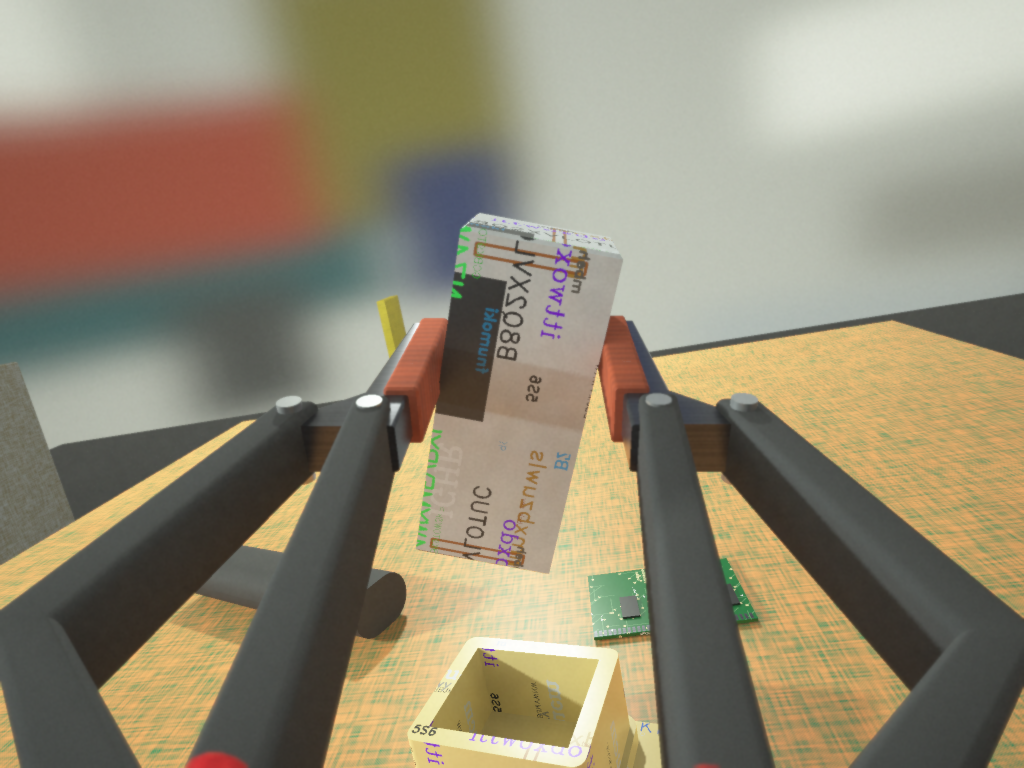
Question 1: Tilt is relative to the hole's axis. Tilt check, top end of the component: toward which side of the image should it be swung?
Left
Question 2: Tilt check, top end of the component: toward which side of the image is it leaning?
Right
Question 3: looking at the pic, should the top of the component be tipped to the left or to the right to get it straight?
left
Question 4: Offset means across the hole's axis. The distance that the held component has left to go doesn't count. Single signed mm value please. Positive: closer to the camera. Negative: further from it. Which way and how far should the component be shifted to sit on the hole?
1.8
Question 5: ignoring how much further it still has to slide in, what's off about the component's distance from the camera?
it's too far
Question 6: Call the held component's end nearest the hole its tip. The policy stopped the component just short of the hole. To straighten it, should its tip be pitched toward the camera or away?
Its tip should be pitched toward the camera.
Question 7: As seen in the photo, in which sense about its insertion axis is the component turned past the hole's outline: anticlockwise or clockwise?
anticlockwise
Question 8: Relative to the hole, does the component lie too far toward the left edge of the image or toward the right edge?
It lies too far toward the right edge.
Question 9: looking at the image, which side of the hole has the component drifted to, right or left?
right
